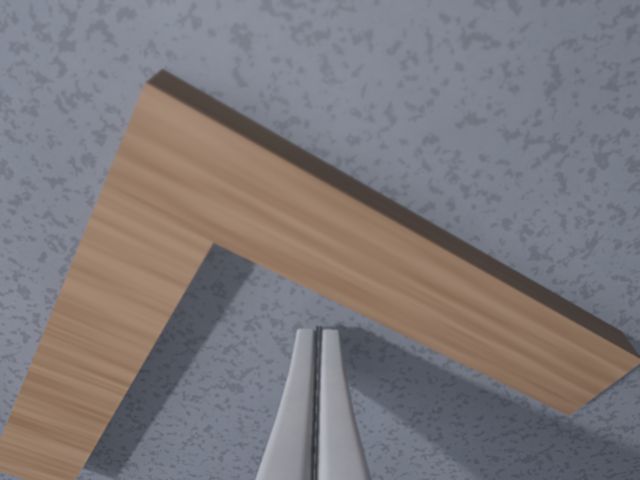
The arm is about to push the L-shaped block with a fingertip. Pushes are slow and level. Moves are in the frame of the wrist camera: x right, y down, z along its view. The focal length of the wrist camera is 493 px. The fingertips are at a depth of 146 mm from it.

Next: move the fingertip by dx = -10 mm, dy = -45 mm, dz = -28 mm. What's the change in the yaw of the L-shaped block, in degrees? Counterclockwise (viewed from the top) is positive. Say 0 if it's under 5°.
18

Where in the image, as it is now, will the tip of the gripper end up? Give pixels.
(274, 183)

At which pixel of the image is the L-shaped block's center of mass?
(244, 314)

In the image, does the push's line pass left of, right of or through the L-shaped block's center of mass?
Right of it
